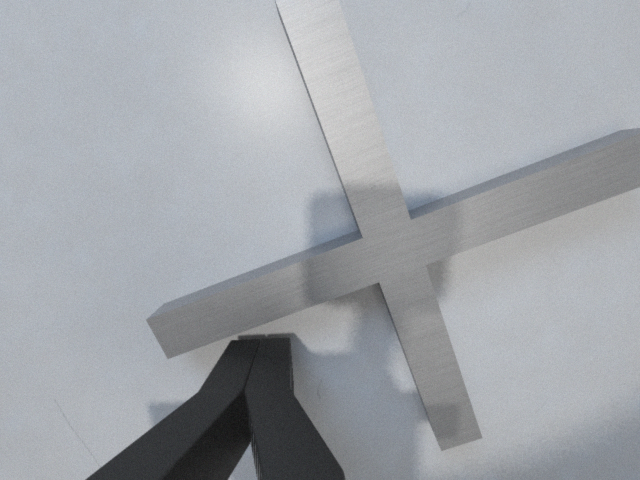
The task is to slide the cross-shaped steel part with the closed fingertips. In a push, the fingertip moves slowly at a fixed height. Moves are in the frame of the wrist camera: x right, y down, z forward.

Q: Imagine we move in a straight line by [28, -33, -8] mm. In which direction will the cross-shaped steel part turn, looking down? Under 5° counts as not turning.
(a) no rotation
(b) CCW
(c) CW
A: c

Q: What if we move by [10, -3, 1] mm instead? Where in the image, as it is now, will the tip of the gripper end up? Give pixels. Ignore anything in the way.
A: [291, 352]
